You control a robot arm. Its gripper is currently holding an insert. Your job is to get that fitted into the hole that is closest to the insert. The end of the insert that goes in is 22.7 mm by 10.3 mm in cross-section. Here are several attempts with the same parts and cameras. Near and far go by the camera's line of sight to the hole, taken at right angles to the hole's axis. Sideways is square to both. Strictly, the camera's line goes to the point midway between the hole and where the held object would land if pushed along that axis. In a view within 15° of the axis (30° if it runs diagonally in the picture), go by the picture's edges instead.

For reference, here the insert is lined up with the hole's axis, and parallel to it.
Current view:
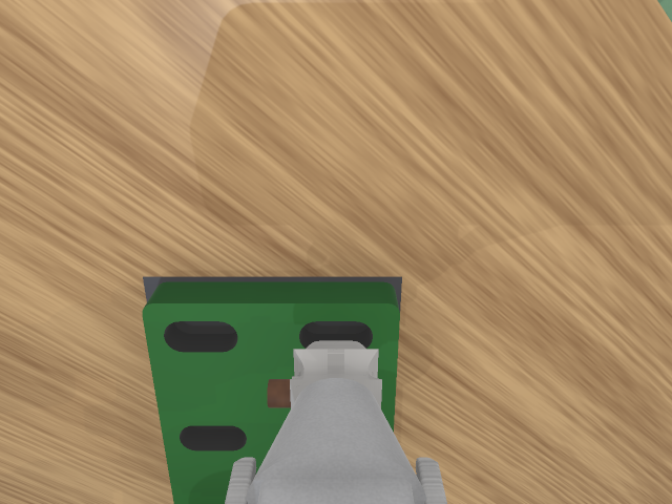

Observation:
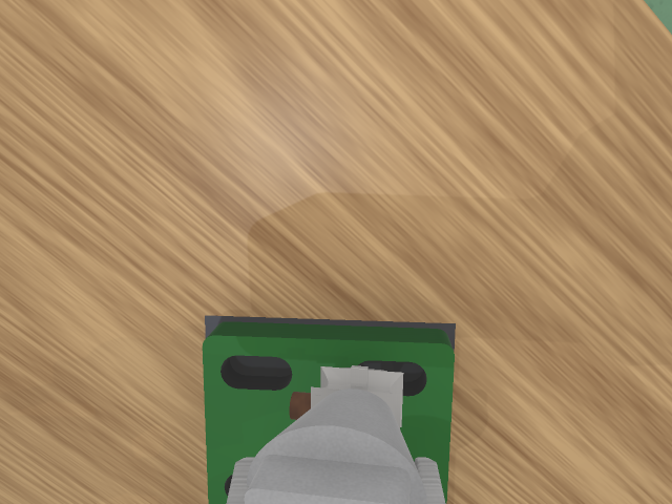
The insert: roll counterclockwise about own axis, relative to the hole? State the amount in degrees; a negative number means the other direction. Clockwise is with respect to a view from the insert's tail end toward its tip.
0

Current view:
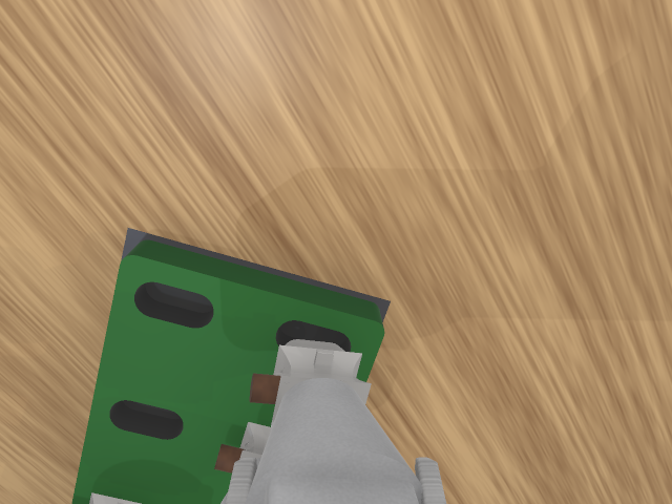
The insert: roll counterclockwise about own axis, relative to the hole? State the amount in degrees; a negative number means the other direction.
6

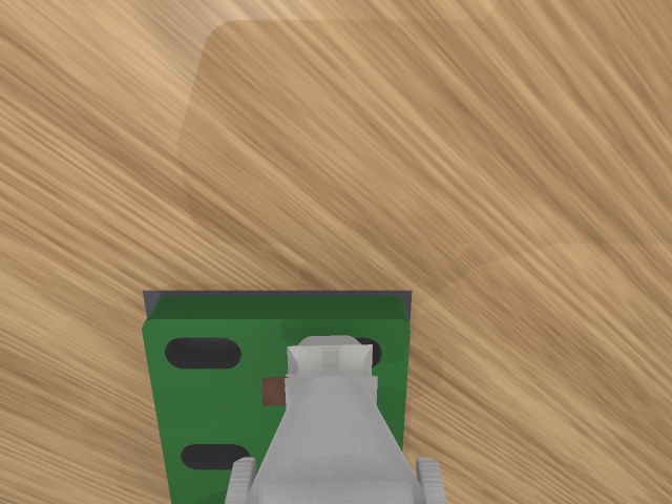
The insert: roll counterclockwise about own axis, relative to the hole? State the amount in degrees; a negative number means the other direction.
0

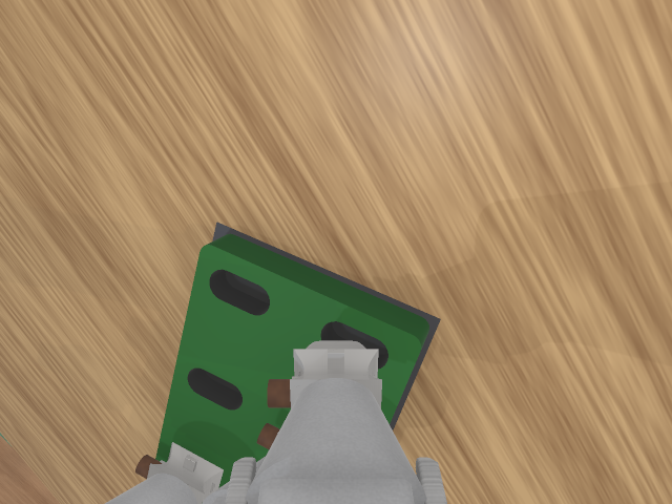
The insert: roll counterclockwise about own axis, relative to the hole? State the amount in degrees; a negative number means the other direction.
16

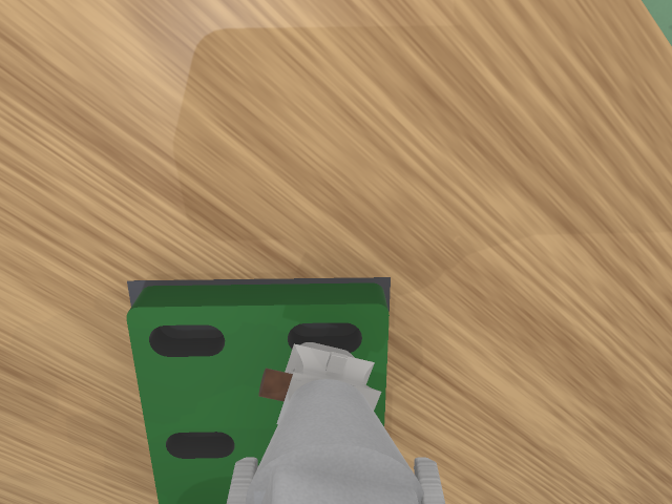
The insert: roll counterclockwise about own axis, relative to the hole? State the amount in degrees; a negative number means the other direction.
-17

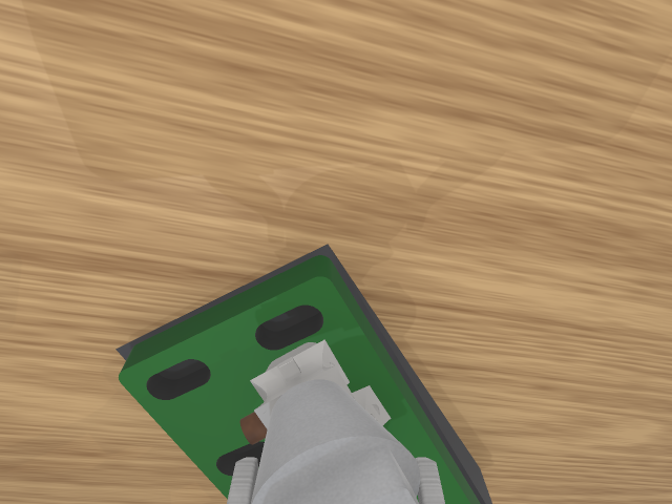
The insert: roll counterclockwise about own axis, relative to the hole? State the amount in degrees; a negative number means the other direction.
-3

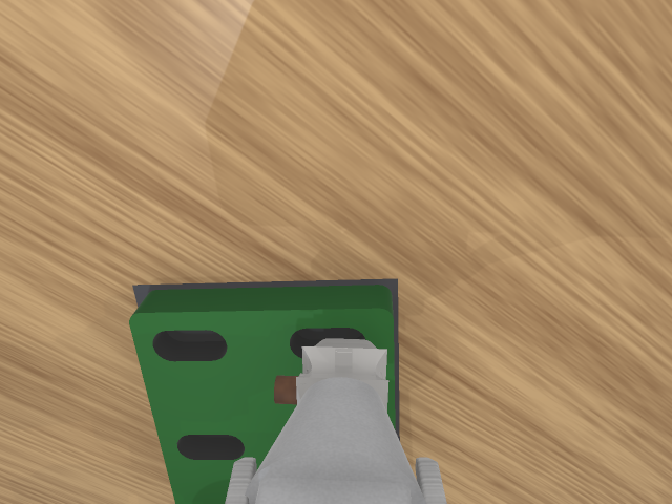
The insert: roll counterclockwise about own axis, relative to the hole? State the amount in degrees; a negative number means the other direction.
-3
